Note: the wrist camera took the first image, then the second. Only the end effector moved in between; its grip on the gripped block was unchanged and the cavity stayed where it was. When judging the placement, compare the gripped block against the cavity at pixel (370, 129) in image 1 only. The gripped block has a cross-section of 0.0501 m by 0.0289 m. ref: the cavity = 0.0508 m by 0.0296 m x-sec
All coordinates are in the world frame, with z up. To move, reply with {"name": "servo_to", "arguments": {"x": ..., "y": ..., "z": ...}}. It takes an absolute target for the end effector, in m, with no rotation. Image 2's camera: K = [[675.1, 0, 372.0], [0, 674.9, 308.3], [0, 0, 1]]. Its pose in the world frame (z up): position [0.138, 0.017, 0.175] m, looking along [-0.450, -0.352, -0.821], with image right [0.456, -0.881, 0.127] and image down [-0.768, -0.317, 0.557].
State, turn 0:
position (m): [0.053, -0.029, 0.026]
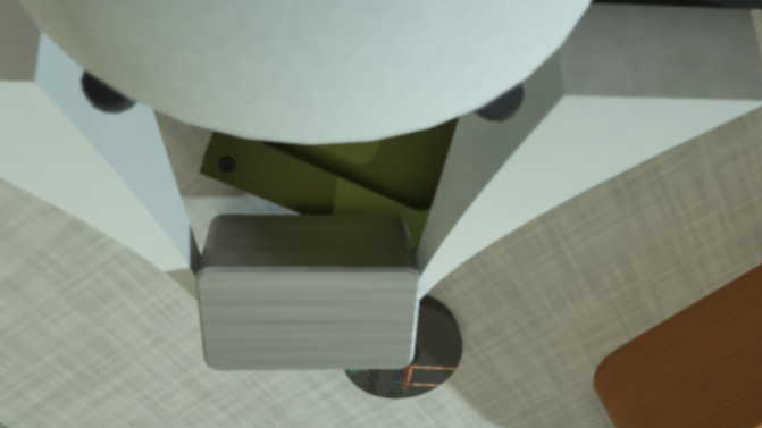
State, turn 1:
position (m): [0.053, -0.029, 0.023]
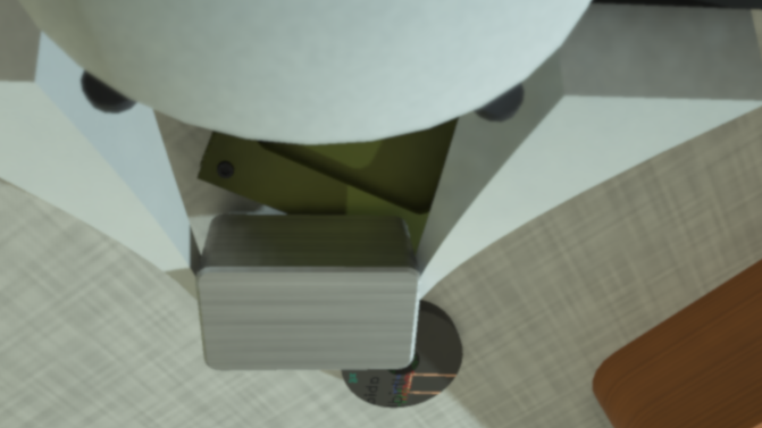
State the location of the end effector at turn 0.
[0.053, -0.029, 0.026]
